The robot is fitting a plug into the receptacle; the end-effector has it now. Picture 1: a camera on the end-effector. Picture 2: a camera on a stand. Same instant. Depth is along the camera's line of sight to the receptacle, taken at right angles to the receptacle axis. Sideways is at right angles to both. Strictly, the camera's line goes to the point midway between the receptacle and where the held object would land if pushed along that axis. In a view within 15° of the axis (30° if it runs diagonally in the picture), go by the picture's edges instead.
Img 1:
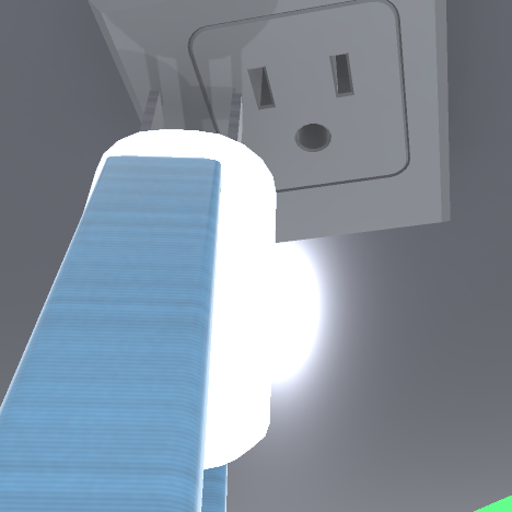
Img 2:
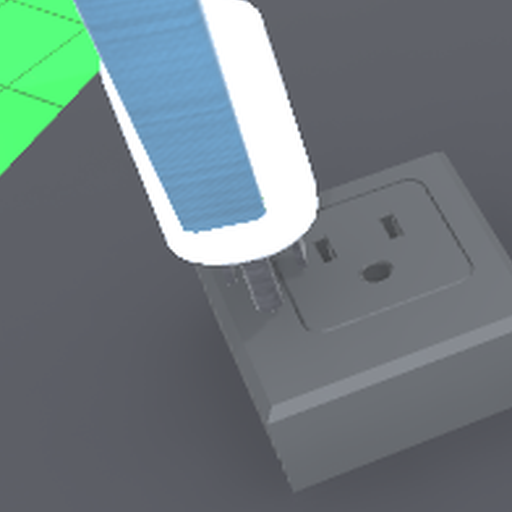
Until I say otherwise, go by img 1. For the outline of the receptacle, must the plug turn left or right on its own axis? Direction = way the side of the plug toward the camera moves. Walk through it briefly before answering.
Across its tip, its midline runs from (156, 132) to (242, 134)
Matched to the receptacle, that would run from (158, 139) to (241, 127)
So it's rolled about 13° right
So: left
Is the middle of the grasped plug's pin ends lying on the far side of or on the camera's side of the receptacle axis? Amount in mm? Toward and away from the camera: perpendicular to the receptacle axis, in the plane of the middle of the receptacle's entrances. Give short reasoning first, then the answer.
Img 1: tip at (199, 133), receptacle at (307, 109)
Img 2: tip at (268, 284), receptacle at (366, 252)
Let g be the gap along the axis, d the offset away from img 1's camera, and s the offset to the right in img 1
s ≈ -17.1 mm
In img 1 it looks 3.5 mm out along the axis: 0.58 g + 0.8 d + 0.11 s = 3.5
In img 2 it looks -0.7 mm out along the axis: 0.79 g - 0.61 d - 0.1 s = -0.7
Solving: g = 1.4 mm, d = 5.7 mm
So: far side, 5.7 mm
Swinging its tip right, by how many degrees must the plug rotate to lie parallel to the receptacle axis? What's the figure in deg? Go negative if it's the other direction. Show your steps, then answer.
Tip at (199, 133)
10 mm back along its center line: (193, 173)
If it were straight, that would be at (193, 173)
The difference has a component of 0.0 px right
At about 6.52 px/mm, that's 0.0 / 6.52 = 0.0 mm
Its tail end leans asin(0.0 / 10) = 0° that way
So: 0
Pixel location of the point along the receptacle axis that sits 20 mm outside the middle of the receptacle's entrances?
(308, 193)
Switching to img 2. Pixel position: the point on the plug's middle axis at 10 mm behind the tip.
(253, 241)
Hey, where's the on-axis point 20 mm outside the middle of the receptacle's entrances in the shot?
(338, 165)
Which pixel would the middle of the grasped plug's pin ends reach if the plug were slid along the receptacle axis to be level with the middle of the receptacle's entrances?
(270, 289)
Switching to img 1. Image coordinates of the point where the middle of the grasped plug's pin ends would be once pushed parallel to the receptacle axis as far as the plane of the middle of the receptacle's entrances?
(200, 128)
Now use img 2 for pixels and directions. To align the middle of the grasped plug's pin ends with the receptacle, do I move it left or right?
right
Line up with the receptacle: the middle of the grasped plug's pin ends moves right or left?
right
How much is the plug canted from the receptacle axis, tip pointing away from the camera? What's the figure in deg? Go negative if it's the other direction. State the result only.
0
